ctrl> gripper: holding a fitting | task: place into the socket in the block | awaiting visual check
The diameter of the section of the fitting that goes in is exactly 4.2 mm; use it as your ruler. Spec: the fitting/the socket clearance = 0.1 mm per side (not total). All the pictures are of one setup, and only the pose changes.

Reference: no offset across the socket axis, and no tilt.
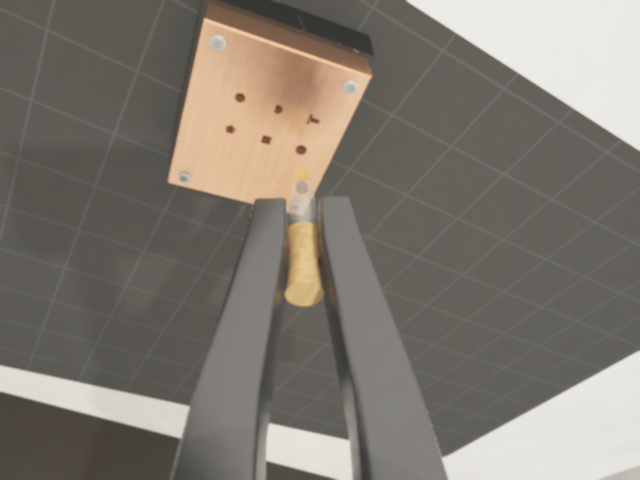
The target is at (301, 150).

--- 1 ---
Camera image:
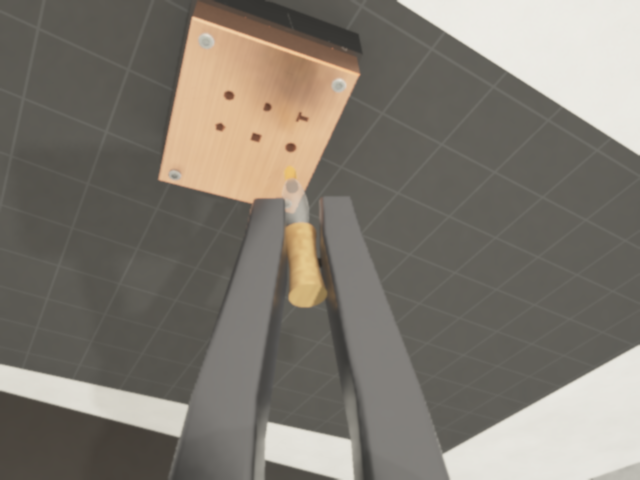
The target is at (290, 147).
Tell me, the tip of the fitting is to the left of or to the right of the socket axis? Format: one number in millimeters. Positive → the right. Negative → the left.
-0.5

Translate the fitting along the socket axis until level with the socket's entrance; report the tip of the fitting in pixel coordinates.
(289, 145)

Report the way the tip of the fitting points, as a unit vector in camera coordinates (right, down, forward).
[-0.13, -0.73, 0.67]

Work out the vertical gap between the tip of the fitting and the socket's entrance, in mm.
13.3 mm

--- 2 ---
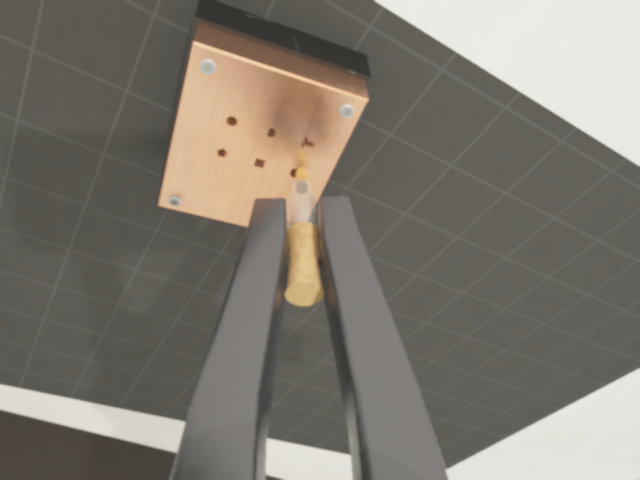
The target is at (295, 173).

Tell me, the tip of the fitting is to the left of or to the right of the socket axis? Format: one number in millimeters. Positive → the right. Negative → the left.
2.1

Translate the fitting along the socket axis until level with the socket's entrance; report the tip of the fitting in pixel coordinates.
(301, 168)

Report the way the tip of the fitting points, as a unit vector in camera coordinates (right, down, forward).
[-0.04, -0.72, 0.70]

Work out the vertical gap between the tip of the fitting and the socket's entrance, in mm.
0.2 mm

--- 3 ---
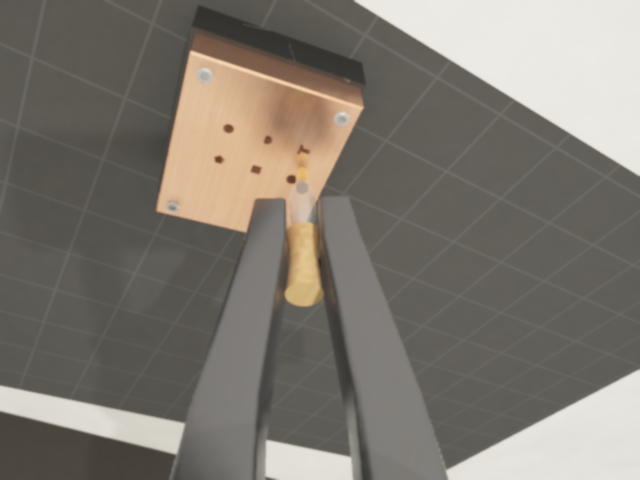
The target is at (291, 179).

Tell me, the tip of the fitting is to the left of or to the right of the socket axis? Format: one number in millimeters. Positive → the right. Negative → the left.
3.6

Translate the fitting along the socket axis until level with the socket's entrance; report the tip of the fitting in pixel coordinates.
(301, 168)

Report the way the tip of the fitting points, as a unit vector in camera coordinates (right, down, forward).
[-0.04, -0.72, 0.70]

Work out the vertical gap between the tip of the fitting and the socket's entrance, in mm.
0.5 mm

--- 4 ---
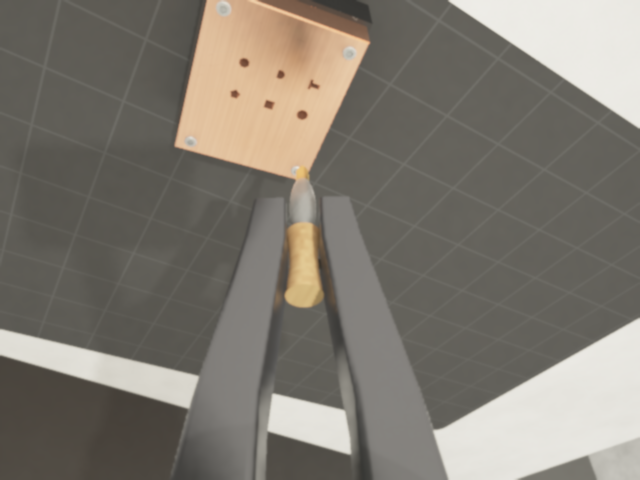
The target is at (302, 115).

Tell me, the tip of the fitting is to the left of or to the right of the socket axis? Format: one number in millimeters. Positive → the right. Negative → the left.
-0.3

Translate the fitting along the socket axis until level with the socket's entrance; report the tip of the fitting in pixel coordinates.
(301, 120)

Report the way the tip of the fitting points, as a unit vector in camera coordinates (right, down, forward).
[-0.03, -0.73, 0.68]

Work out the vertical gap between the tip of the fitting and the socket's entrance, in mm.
28.7 mm

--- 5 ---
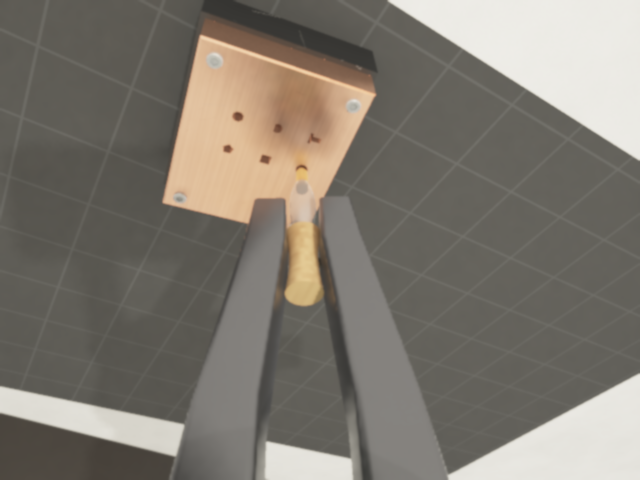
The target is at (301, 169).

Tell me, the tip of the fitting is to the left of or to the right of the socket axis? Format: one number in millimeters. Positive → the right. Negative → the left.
0.0

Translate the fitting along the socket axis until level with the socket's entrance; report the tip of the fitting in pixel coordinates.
(301, 169)

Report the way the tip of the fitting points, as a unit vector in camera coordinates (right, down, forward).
[-0.04, -0.71, 0.70]

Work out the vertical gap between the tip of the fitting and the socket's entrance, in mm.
0.2 mm

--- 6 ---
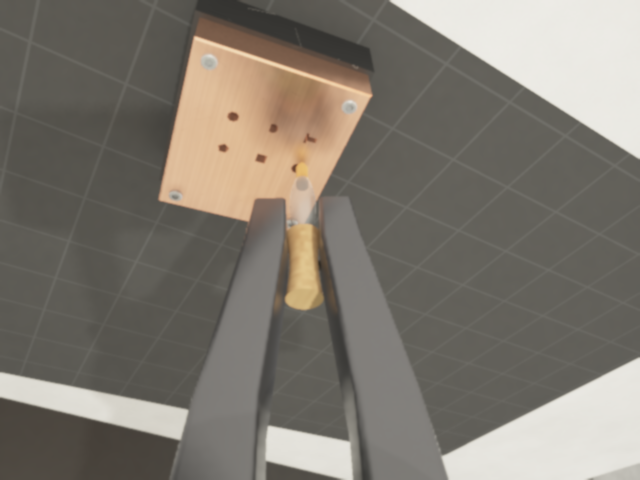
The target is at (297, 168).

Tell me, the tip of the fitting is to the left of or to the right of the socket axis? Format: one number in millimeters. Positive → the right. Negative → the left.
1.6

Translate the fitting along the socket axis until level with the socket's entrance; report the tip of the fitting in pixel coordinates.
(301, 164)

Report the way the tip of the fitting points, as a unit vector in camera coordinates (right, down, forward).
[-0.04, -0.77, 0.64]

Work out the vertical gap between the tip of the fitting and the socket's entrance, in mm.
0.2 mm

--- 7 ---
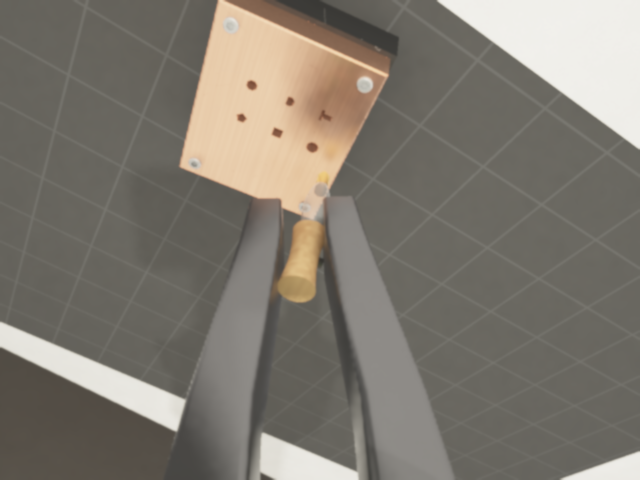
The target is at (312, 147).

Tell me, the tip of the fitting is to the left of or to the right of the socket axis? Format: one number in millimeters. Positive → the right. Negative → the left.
6.6

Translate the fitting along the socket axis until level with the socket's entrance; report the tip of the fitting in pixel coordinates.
(326, 165)

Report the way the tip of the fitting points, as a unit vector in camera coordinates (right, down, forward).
[0.15, -0.66, 0.73]

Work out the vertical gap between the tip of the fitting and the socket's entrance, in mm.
5.0 mm
